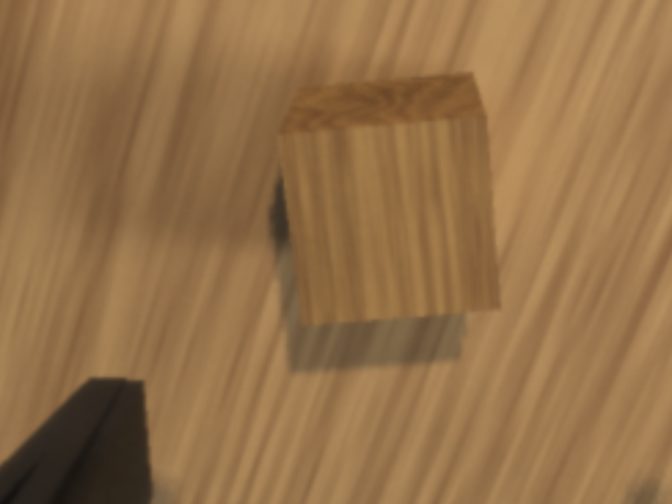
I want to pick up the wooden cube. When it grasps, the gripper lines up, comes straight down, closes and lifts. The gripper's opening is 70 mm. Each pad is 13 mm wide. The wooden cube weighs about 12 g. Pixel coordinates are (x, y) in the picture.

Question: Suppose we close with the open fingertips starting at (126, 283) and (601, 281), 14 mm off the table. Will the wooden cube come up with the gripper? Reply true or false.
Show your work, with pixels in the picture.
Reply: Way in: clear.
The fingers overlap it by 13 mm from their tips.
Width at the pads: 26 mm
Once gripped, the pads press on it head-on.
Weight: about 12 g
Center of mass: (392, 191), 12 mm horizontally from the middle of where it's gripped
The pads can hold that.
Answer: true
